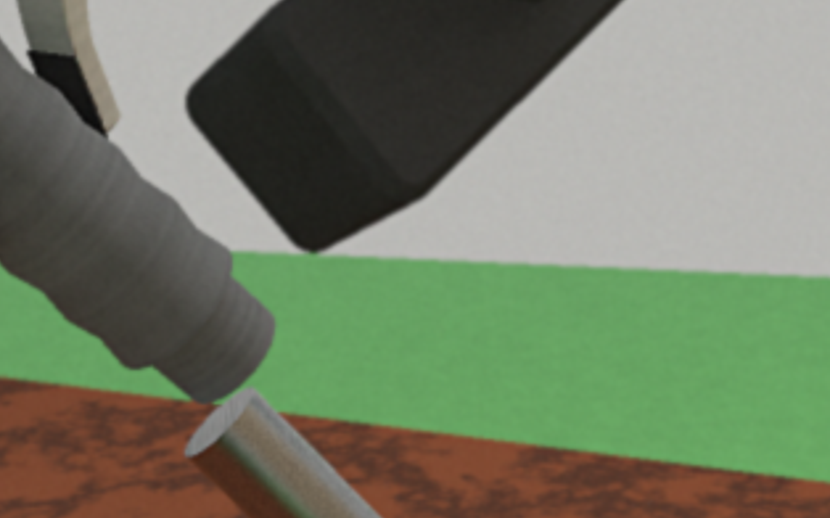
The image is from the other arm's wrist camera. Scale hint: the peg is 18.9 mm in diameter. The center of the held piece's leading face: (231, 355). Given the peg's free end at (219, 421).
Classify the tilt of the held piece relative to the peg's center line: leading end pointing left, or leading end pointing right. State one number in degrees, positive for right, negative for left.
4
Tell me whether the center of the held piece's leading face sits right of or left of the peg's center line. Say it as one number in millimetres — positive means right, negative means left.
11.0
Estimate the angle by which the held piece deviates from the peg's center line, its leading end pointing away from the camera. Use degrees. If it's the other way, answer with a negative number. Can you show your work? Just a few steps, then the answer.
If it were straight, the held piece would be seen about 79° from end-on
It's seen about 62° from end-on
Its tail end leans 79 - 62 = 17° toward the camera, so its leading end points away from the camera
Answer: 17
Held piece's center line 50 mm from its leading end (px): (51, 198)
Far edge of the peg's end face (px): (212, 413)
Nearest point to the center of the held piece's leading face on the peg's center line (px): (199, 401)
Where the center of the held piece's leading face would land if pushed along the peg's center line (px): (250, 375)
